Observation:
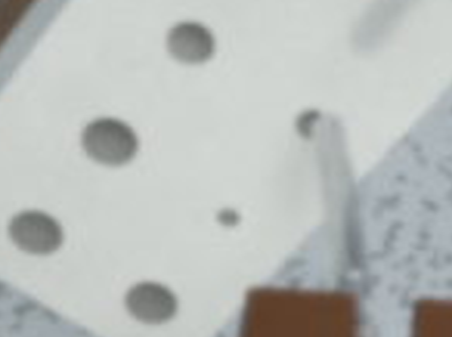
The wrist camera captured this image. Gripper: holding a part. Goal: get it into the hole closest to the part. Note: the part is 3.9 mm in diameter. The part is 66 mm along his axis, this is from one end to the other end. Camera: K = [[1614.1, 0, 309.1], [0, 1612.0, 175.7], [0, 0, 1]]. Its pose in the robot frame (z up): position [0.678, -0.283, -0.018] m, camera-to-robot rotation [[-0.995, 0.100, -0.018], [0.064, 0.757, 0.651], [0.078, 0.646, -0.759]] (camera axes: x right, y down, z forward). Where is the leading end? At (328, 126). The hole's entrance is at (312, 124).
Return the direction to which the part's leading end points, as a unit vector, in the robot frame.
[0.00, 0.10, -0.99]
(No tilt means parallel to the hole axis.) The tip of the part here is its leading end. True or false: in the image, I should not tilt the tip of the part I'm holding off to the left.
True
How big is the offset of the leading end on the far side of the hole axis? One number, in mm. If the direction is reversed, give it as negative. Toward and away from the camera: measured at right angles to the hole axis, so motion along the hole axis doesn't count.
-4.8
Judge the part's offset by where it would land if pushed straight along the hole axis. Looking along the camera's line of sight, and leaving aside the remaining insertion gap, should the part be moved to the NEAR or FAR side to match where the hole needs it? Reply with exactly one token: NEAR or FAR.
FAR
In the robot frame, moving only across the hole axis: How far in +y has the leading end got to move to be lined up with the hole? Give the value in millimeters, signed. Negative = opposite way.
4.4
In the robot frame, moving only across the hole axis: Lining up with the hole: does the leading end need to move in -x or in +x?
+x
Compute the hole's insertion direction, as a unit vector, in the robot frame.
[-0.15, 0.12, -0.98]
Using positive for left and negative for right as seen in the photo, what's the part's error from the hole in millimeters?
-1.9 mm
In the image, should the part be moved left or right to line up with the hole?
Left
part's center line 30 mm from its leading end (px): (354, 292)
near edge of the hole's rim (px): (314, 109)
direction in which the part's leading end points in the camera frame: [-0.07, -0.57, 0.82]
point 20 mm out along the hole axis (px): (297, 222)
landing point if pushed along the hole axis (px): (332, 92)
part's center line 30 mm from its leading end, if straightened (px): (307, 289)
